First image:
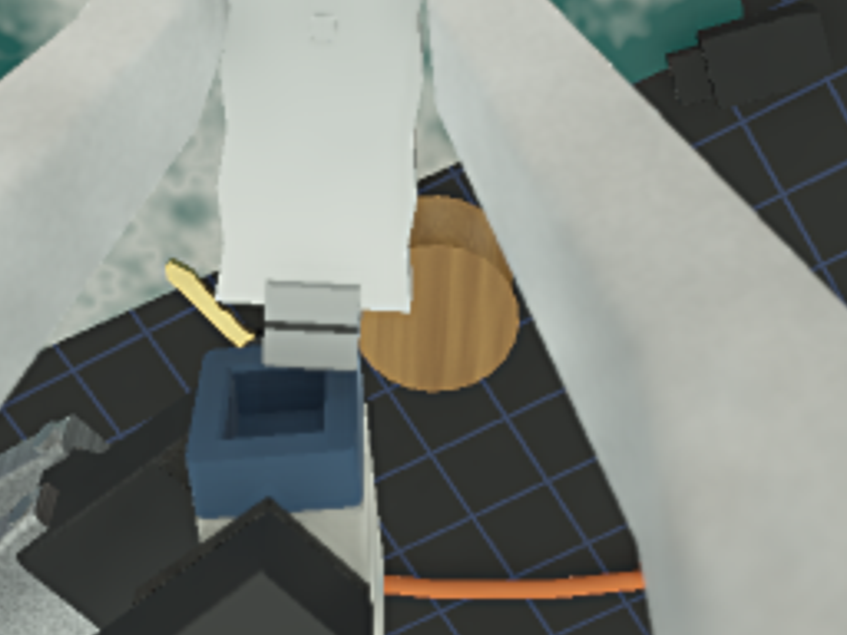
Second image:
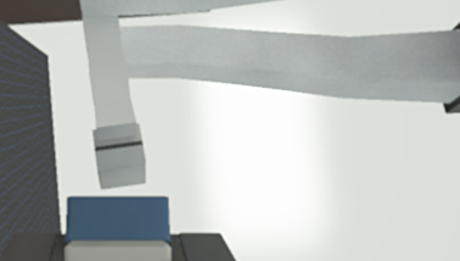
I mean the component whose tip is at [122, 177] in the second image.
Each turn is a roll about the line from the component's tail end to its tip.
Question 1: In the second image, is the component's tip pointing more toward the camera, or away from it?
toward
